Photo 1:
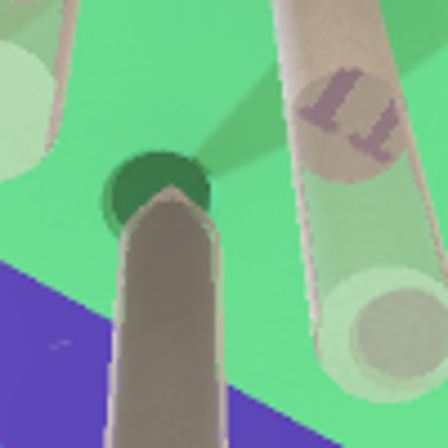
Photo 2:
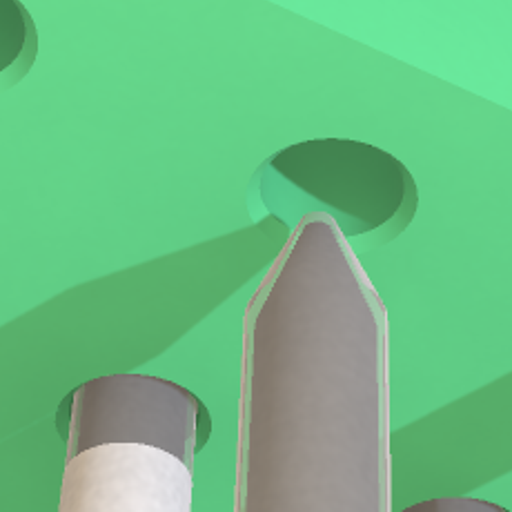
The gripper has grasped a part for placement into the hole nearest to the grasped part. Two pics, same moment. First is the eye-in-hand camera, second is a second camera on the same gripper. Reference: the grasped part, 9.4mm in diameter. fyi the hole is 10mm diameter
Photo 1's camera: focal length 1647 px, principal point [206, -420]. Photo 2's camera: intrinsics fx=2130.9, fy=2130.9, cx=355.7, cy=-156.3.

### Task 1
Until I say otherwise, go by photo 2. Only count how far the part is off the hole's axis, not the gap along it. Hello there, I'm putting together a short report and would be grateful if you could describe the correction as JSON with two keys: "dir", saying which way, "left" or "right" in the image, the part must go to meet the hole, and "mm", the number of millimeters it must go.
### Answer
{"dir": "right", "mm": 1}
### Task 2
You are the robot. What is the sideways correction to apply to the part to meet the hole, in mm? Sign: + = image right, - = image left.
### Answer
+1 mm
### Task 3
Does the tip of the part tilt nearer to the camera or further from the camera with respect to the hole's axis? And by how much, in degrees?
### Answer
0°
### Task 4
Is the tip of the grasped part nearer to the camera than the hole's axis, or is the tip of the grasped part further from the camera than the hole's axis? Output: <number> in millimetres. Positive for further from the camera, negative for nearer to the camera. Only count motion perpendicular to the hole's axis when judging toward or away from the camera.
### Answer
1
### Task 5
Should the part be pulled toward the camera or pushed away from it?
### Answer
pulled
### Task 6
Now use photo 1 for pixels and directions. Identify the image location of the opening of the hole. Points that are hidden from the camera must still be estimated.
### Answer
[161, 202]
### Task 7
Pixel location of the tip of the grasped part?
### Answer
[170, 197]
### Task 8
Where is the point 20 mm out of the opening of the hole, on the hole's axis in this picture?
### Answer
[157, 328]
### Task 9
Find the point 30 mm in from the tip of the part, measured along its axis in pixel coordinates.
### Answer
[167, 401]
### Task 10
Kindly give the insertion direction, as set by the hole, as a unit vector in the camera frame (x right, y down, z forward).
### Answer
[-0.01, -0.17, 0.98]
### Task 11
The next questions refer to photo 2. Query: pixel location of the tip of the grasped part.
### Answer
[317, 222]
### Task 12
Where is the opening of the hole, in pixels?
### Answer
[331, 199]
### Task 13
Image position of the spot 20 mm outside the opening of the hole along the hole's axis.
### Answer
[329, 442]
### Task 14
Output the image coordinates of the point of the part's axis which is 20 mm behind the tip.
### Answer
[313, 469]
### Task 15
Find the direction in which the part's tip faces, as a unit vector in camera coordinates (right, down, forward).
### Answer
[0.00, -0.61, 0.79]
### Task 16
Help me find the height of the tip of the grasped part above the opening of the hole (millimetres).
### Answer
1 mm
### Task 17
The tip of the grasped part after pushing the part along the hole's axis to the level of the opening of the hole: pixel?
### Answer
[317, 210]
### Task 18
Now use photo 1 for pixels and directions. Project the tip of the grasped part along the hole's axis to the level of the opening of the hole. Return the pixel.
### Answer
[170, 191]
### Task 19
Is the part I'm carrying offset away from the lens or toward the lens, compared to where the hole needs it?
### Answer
It's offset toward the lens.
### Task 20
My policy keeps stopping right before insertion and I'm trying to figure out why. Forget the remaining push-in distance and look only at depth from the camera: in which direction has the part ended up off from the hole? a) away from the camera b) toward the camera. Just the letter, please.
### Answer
b
